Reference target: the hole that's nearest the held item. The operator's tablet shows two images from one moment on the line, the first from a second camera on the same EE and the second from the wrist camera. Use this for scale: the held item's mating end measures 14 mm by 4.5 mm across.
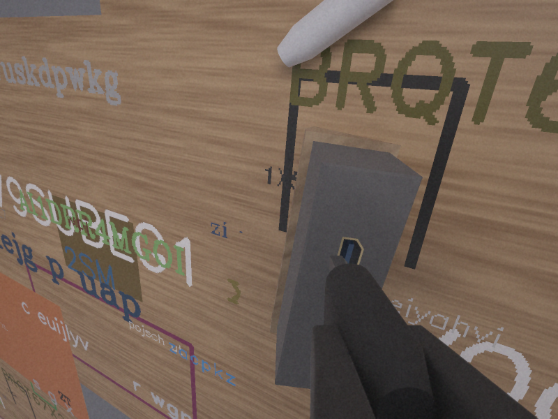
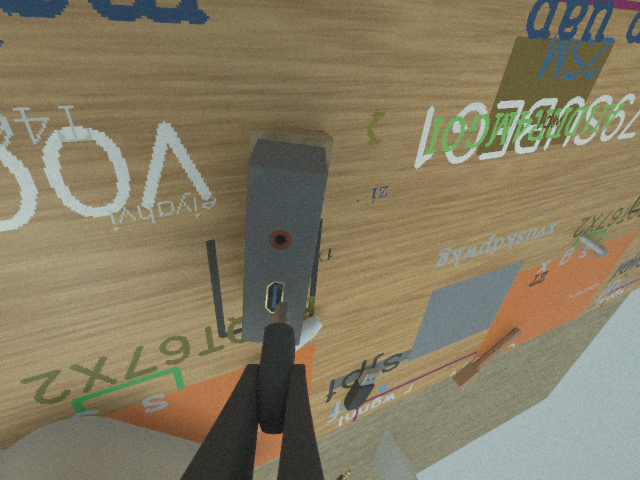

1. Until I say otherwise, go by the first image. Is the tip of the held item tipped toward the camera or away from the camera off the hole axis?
Away
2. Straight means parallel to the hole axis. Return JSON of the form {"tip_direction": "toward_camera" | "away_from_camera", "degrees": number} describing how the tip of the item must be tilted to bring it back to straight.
{"tip_direction": "toward_camera", "degrees": 10}
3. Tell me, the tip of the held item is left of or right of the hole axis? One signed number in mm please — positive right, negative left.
-3.4
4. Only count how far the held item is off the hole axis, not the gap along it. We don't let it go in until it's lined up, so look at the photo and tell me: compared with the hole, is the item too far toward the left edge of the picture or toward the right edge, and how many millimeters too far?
Toward the left edge, 3.4 mm
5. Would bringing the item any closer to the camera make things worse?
Yes
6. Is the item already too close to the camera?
Yes
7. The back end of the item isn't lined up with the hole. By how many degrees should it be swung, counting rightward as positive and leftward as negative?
-5°
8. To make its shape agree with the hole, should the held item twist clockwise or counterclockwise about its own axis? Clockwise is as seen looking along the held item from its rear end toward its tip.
Clockwise
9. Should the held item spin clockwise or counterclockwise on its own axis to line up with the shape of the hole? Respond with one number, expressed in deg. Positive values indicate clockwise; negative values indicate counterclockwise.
8
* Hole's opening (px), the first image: [346, 264]
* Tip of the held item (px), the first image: [338, 283]
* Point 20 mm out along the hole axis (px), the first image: [365, 323]
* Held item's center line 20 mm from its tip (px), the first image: [362, 338]
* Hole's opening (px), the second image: [274, 297]
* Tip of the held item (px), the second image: [282, 313]
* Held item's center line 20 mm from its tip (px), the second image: [277, 369]
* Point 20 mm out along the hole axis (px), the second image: [269, 341]
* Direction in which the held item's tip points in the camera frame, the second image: [0.01, -0.71, 0.71]
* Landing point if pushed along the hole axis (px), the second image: [284, 297]
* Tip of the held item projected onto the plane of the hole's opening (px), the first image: [333, 263]
